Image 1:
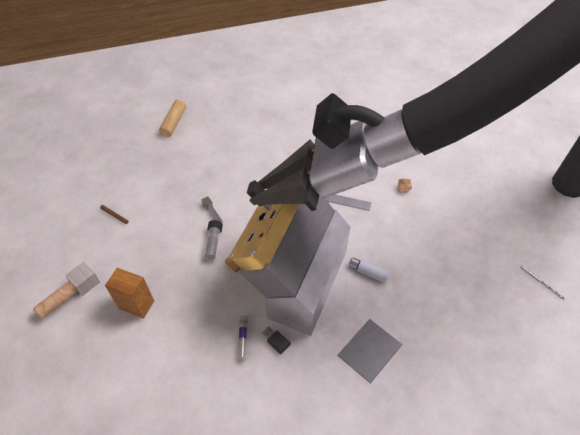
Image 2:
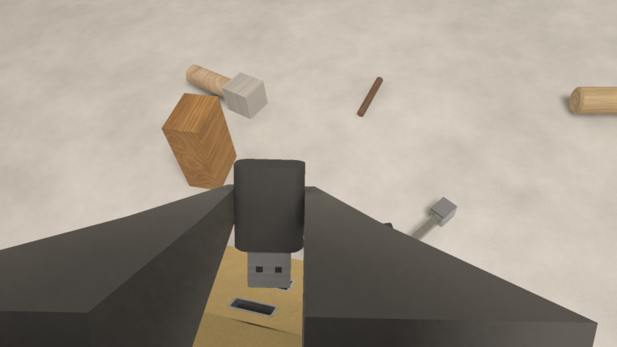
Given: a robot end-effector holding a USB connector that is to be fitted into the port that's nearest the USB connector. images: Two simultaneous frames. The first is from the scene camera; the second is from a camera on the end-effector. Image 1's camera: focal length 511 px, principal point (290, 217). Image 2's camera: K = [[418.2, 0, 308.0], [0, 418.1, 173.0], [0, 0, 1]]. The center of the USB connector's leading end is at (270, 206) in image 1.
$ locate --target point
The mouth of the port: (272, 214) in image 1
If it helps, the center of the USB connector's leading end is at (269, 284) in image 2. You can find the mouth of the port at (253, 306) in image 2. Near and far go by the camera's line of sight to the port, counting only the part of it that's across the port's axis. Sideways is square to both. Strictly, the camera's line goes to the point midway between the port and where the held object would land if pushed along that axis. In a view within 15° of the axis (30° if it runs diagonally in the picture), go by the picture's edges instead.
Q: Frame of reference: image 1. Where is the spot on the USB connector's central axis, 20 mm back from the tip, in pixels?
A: (259, 195)

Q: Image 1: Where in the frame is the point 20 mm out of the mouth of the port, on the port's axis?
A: (261, 202)

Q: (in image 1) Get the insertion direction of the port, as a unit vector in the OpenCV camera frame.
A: [0.60, 0.65, 0.47]

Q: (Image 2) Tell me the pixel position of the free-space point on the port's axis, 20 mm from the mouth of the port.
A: (258, 242)

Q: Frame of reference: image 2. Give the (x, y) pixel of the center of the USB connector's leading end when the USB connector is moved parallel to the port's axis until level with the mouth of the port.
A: (267, 311)

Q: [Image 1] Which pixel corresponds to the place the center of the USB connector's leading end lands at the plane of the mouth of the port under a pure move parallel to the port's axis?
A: (274, 211)

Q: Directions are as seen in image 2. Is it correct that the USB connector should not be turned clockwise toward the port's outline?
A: No

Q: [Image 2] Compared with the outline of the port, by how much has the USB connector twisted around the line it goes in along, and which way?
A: Anticlockwise, 14°.

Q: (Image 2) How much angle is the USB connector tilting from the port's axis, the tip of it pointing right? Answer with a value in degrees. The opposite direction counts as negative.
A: 5

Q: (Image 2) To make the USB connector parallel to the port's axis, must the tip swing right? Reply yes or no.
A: No

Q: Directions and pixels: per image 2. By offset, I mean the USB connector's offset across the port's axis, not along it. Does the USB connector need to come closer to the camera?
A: No.

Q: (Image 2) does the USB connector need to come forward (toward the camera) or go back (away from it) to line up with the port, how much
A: back, 1.9 mm

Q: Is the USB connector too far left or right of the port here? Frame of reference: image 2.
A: right

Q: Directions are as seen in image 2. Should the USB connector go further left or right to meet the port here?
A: left
